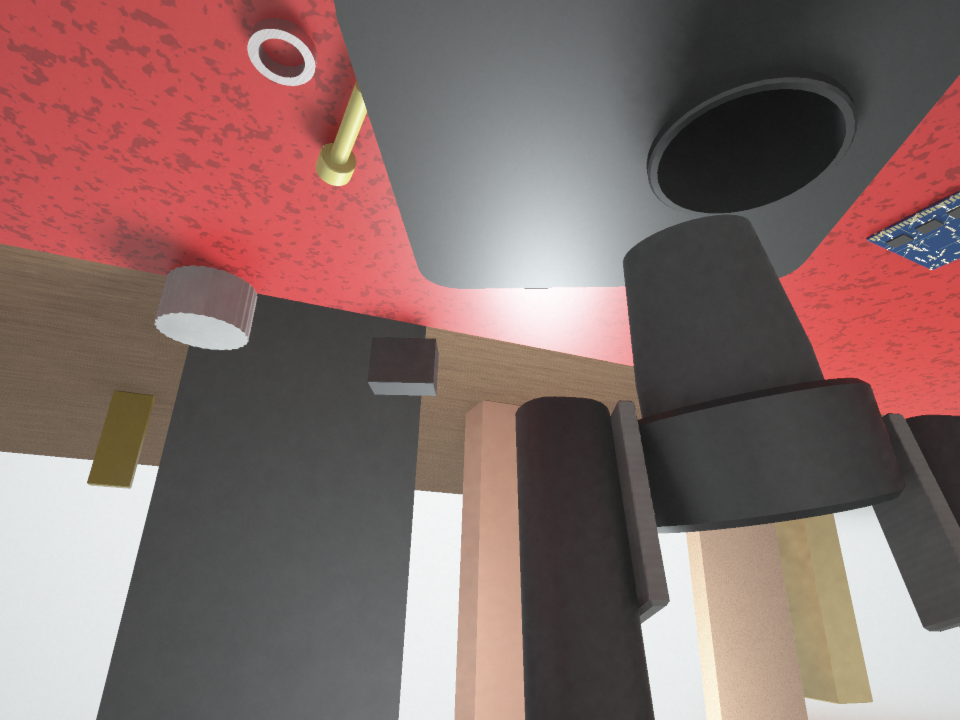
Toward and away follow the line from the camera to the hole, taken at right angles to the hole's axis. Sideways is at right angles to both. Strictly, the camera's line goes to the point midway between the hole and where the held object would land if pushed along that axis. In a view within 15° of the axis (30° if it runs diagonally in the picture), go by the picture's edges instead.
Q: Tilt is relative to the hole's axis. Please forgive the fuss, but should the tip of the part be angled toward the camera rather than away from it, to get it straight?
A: No
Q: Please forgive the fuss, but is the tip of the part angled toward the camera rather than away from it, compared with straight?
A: Yes
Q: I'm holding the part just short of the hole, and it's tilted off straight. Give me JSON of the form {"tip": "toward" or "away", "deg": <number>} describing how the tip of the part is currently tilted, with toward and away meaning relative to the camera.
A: {"tip": "toward", "deg": 12}
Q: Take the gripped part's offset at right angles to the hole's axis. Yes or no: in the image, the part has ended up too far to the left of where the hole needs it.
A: Yes
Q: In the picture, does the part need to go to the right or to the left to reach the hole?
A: It needs to go to the right.
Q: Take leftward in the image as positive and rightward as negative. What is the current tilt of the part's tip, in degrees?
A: 6°
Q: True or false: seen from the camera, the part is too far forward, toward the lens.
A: False
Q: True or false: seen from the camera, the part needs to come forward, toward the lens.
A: True
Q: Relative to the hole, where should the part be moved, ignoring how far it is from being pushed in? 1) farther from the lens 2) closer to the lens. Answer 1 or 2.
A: 2
